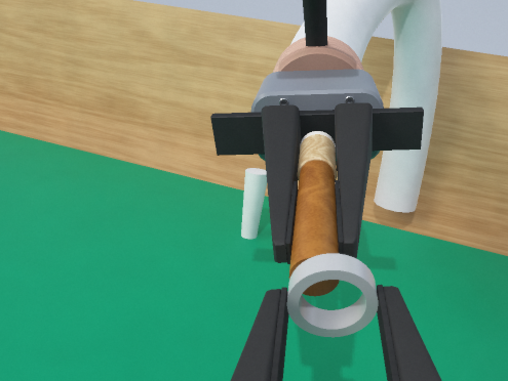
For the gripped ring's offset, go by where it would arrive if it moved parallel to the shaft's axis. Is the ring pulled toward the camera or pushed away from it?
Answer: pushed
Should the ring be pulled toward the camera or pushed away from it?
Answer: pulled
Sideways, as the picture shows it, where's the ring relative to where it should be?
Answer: Too far right
